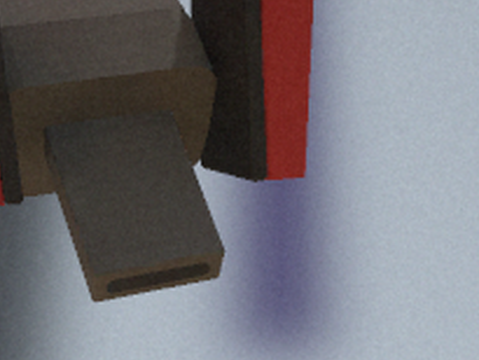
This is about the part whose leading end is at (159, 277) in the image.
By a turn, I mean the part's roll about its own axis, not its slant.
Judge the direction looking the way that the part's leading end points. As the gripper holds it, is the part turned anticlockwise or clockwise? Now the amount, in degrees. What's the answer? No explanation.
clockwise, 5°

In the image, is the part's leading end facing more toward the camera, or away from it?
toward

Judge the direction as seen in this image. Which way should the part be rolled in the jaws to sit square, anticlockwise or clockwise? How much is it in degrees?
clockwise, 5°

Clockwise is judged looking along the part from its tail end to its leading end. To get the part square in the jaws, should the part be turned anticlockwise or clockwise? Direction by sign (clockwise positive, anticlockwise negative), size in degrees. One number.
-5
